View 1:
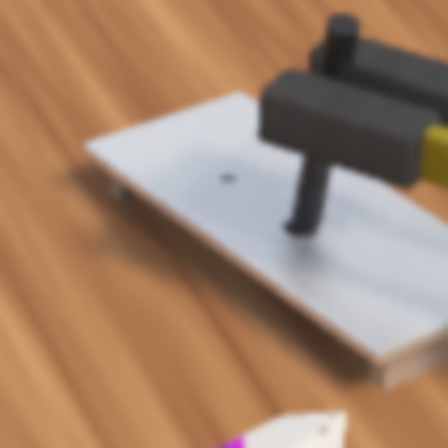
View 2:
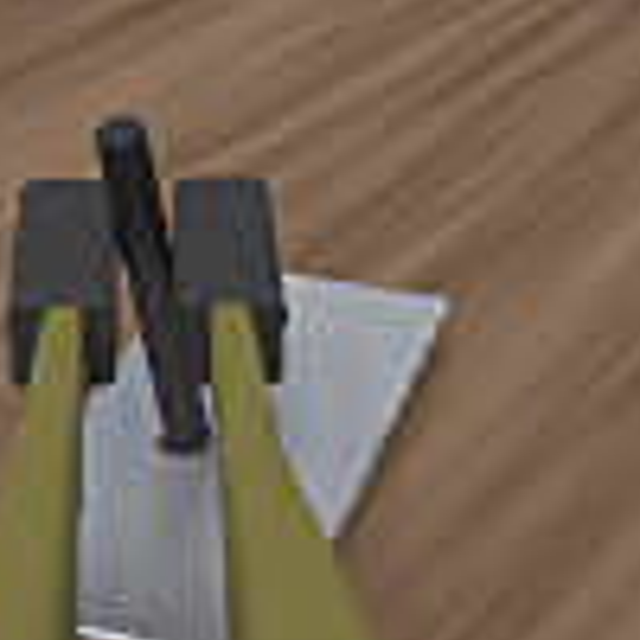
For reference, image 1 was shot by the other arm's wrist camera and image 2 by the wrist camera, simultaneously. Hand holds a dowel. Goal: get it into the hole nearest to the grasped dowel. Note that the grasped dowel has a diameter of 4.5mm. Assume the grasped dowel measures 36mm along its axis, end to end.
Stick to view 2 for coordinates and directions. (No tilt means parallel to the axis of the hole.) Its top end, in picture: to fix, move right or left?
right

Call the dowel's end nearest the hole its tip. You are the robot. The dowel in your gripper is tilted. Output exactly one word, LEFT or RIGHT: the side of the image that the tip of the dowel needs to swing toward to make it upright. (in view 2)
LEFT

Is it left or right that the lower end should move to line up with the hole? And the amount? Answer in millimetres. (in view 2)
left, 0.6 mm

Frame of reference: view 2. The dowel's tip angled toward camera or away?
away

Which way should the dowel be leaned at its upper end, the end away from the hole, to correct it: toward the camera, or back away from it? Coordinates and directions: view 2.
Back away from it
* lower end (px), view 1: [305, 222]
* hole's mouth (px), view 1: [300, 227]
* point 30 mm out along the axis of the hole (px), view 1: [316, 34]
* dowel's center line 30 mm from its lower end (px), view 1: [337, 58]
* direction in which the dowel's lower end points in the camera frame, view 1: [-0.11, 0.68, 0.72]
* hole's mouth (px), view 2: [182, 440]
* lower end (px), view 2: [188, 436]
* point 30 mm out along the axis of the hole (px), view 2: [179, 158]
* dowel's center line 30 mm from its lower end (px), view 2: [132, 187]
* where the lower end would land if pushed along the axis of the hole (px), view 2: [188, 442]
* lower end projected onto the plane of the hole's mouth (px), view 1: [305, 226]
